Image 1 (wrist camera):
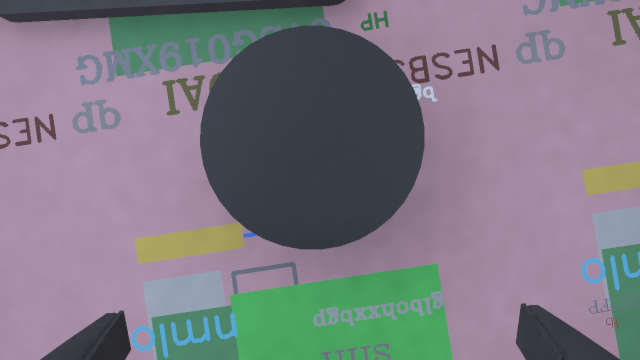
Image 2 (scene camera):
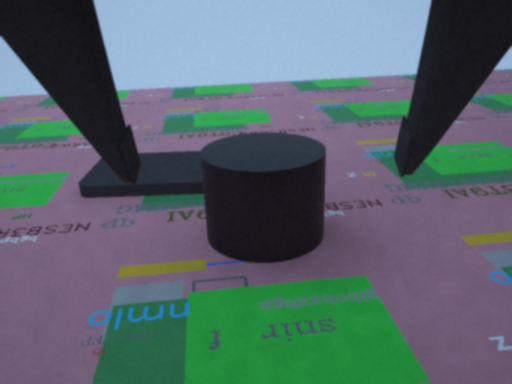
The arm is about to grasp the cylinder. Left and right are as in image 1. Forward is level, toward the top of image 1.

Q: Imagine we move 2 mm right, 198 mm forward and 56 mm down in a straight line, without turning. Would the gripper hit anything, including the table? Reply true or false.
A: true
